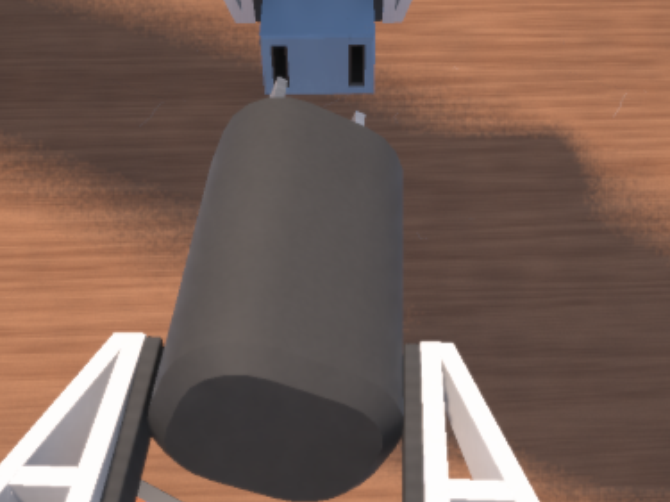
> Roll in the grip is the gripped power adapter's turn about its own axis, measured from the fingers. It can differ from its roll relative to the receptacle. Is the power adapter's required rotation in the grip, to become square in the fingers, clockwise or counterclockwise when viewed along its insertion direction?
Counterclockwise
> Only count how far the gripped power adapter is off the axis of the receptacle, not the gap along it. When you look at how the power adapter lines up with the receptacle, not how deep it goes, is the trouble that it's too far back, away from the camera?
No
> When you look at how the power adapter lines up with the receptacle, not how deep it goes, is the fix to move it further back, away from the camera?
Yes
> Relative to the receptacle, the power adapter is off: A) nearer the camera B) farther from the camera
A
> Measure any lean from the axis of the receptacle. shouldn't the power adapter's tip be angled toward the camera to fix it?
yes
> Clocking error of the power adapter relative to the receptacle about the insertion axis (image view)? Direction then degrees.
CW 24 deg
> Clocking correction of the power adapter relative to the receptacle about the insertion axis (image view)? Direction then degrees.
CCW 24 deg
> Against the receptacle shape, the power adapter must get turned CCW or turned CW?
CCW
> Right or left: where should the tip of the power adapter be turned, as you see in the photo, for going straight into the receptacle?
left
